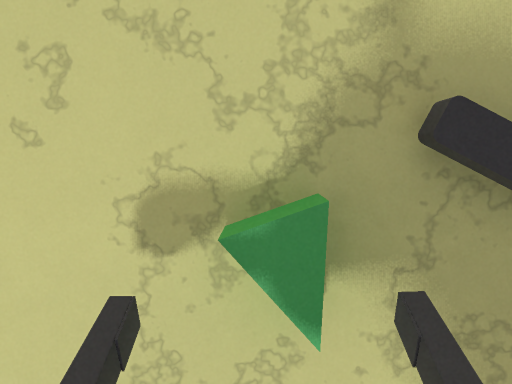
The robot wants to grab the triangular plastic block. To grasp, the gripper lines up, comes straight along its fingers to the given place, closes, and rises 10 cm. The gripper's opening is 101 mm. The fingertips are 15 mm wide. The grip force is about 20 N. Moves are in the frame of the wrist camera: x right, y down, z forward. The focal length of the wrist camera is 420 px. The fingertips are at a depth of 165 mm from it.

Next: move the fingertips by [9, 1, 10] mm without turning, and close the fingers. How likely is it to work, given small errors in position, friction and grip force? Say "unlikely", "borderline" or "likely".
borderline
